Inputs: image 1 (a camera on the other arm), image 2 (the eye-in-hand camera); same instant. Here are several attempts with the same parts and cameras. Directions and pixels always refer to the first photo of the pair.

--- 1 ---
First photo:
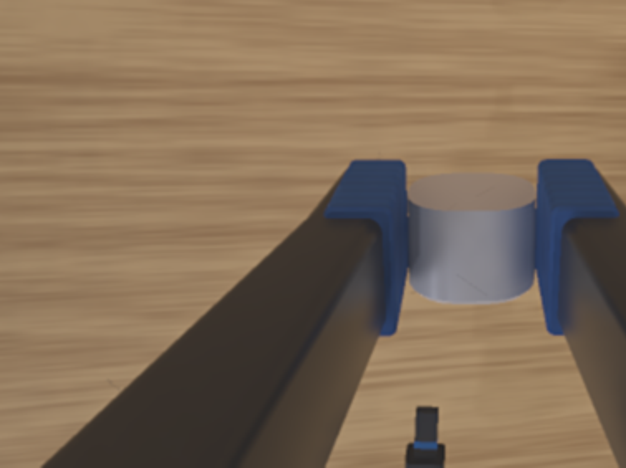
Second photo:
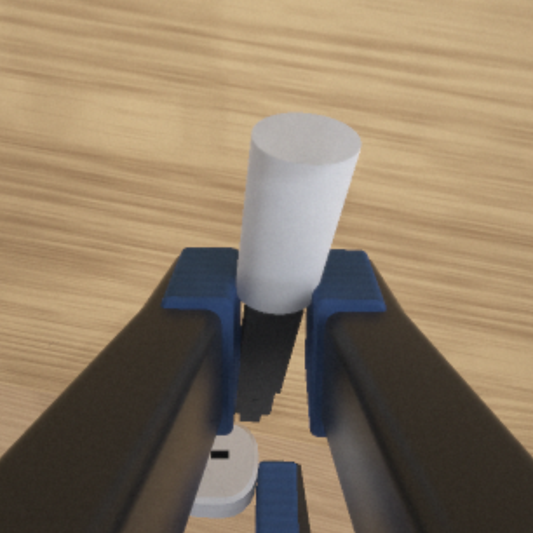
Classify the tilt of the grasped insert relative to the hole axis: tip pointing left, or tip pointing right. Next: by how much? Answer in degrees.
Right, 3°

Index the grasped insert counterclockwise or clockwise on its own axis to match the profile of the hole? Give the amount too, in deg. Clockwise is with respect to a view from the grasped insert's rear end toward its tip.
0°
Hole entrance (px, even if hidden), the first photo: [463, 275]
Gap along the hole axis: 26 mm

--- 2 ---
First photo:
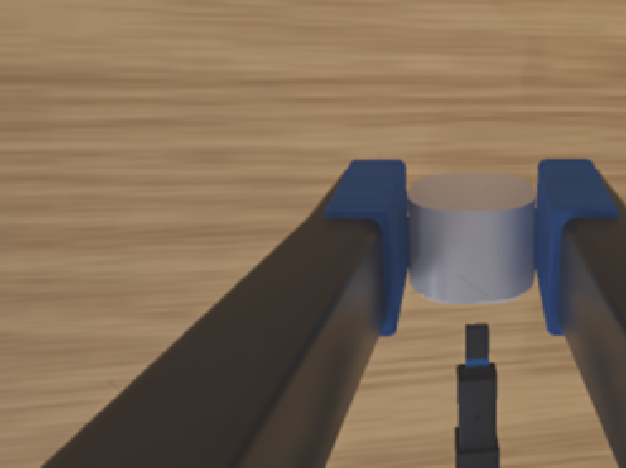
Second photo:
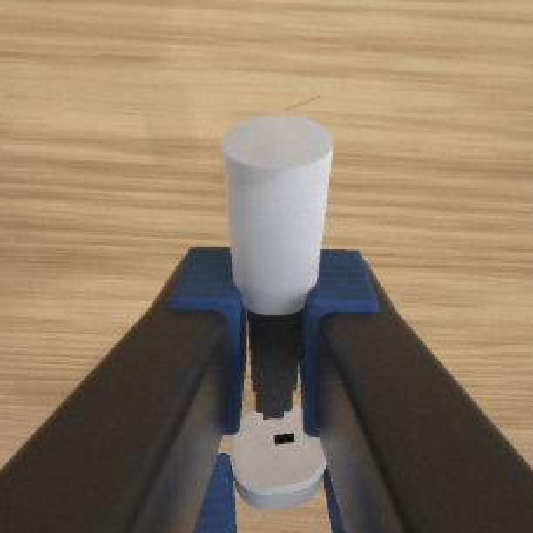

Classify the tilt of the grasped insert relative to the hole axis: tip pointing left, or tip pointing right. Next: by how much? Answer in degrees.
0°

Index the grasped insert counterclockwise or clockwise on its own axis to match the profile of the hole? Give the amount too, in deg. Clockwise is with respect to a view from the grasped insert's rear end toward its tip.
Counterclockwise, 6°
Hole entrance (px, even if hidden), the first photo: [463, 275]
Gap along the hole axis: 11 mm

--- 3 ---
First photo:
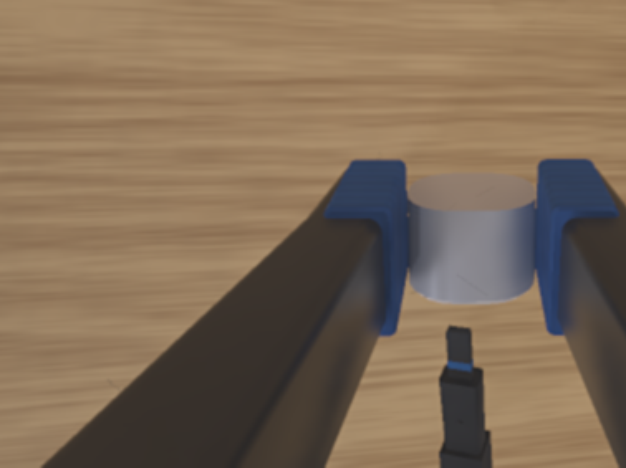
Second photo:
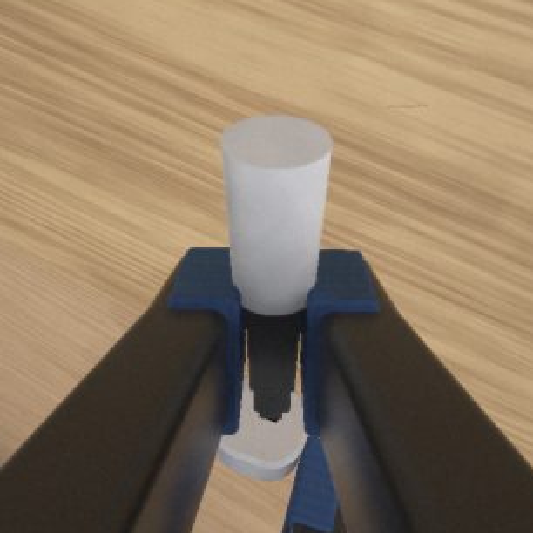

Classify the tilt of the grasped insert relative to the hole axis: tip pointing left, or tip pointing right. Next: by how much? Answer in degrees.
Left, 3°

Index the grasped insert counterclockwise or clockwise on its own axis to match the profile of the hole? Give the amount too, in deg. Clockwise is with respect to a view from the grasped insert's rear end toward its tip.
Clockwise, 16°
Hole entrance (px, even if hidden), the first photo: [463, 275]
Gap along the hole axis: 9 mm

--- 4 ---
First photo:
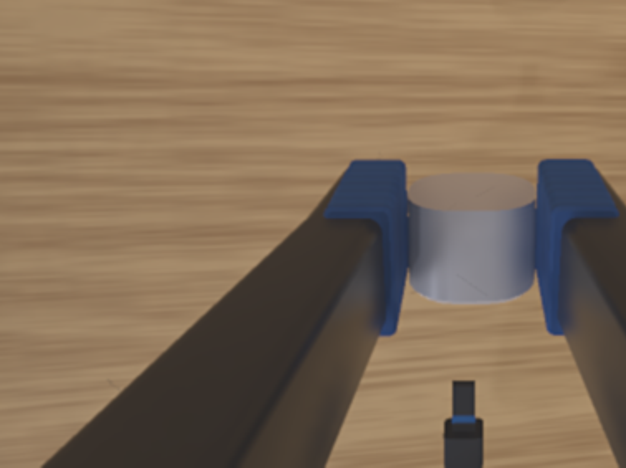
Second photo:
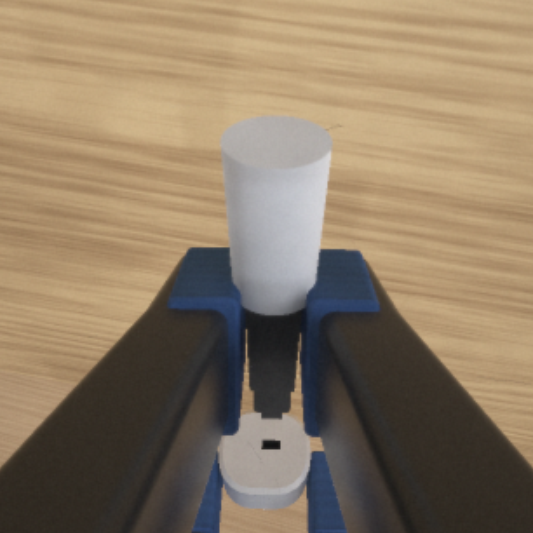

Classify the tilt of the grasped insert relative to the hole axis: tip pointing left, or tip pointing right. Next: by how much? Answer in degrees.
0°

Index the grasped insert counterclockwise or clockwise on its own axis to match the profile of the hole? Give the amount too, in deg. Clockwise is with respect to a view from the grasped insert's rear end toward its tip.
0°
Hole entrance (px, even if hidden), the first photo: [463, 275]
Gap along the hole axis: 21 mm

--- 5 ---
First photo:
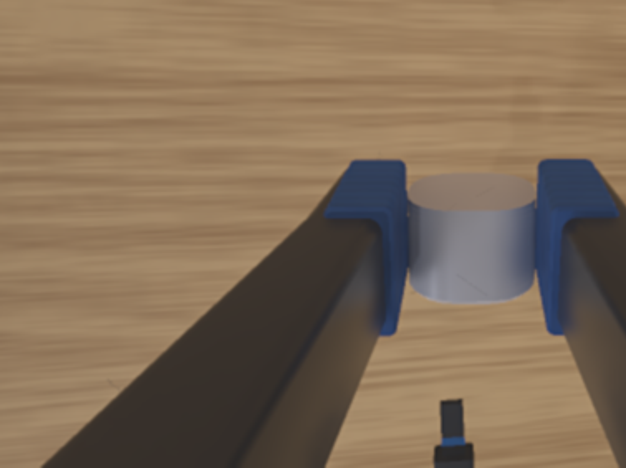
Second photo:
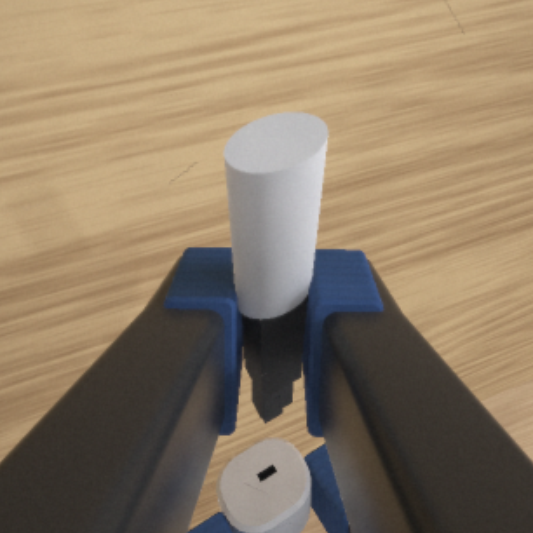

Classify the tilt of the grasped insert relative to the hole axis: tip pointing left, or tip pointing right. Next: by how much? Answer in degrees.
Left, 3°

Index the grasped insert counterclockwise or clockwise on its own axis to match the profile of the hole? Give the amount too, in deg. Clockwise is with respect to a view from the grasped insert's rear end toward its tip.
Counterclockwise, 1°
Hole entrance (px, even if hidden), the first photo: [463, 275]
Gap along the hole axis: 25 mm

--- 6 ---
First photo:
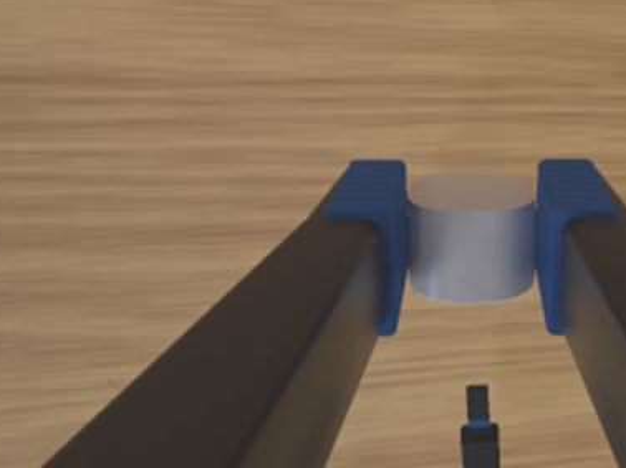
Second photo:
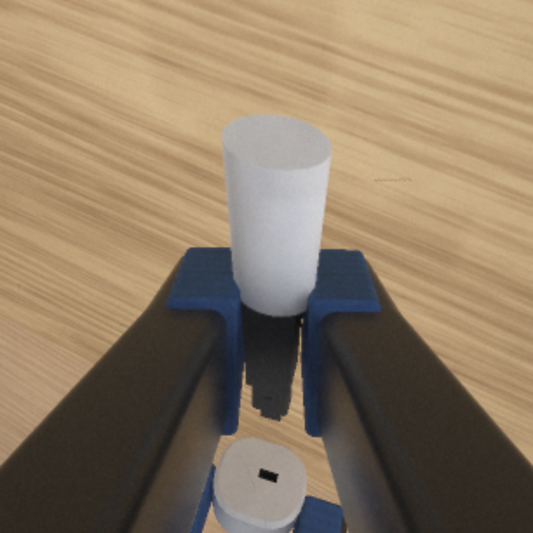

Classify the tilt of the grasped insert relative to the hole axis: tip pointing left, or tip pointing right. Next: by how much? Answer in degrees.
Left, 4°

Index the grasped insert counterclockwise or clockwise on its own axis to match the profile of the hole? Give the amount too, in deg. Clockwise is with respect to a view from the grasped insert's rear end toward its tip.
Clockwise, 1°
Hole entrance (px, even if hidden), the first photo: [463, 275]
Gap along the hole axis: 25 mm
